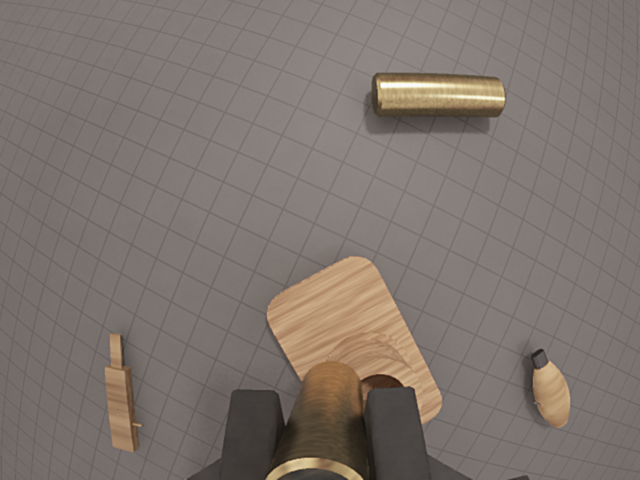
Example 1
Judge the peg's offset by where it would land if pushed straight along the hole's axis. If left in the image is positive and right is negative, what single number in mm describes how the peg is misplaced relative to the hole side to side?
+10.7 mm
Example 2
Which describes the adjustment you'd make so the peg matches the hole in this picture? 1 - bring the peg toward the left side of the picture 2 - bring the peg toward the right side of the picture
2
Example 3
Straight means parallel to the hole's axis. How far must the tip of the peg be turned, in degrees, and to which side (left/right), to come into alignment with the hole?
4 degrees, left
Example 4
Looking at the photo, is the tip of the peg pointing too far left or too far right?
It's pointing too far right.
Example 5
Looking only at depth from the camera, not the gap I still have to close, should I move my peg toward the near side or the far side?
Toward the far side.
